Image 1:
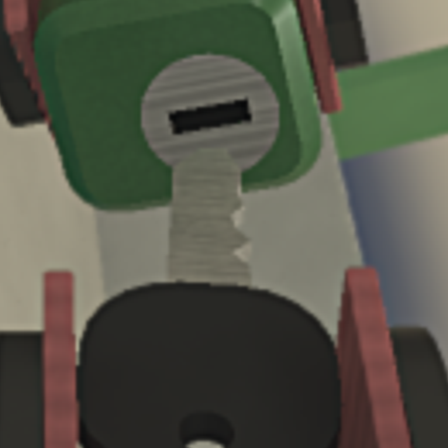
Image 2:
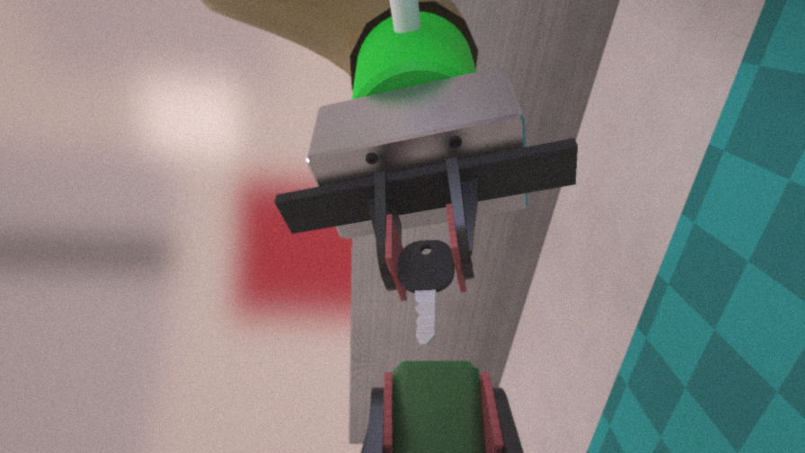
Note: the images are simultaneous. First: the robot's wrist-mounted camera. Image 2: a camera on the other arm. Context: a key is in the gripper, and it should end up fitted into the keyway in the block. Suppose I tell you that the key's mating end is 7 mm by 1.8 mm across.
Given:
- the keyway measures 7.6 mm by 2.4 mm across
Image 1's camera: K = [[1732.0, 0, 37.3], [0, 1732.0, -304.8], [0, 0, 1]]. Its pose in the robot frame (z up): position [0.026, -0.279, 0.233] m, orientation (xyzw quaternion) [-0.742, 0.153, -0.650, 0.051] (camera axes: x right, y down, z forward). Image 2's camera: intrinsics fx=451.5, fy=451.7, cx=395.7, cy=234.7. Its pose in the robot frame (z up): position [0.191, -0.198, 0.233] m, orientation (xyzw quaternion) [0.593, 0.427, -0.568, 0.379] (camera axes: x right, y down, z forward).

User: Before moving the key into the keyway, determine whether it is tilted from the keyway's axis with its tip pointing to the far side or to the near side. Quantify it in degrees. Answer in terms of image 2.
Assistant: near side, 5°
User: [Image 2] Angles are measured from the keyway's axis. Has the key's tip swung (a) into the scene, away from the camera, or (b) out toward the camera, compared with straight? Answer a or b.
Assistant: b
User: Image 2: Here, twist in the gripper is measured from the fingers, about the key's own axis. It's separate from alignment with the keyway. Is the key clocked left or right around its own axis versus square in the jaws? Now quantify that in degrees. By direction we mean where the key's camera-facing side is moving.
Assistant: 0°
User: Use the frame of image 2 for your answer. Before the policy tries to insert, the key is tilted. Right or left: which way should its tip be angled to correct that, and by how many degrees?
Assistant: Right, 3 degrees
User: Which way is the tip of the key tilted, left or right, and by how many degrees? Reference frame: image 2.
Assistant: Left, 3 degrees
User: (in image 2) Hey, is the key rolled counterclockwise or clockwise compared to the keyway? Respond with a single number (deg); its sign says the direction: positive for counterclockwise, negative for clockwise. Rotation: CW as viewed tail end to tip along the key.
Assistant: -13
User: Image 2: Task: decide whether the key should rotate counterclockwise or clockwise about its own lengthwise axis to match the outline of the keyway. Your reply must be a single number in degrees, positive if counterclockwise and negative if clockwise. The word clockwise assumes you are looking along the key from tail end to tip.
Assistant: 13
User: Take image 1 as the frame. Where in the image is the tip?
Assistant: (213, 156)
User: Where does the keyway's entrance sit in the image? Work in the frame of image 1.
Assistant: (210, 116)
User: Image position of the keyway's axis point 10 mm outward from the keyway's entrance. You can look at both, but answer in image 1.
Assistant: (212, 173)
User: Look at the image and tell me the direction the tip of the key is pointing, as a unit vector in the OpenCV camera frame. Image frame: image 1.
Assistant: [0.11, -0.37, 0.92]
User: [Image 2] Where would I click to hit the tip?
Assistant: (423, 344)
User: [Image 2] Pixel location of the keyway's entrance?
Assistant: (424, 368)
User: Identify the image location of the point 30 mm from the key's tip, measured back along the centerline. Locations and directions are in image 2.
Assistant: (426, 261)
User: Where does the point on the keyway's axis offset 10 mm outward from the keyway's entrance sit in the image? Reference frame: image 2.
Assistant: (423, 336)
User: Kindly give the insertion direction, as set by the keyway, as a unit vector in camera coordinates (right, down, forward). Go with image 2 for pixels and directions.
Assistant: [0.00, 0.89, -0.46]
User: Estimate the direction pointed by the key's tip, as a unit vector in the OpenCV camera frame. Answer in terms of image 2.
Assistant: [-0.06, 0.84, -0.53]
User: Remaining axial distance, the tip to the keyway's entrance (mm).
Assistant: 7.2 mm
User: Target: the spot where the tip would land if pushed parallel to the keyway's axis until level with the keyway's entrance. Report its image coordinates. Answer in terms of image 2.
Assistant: (424, 368)
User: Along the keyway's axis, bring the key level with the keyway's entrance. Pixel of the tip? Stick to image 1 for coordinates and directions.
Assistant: (211, 116)
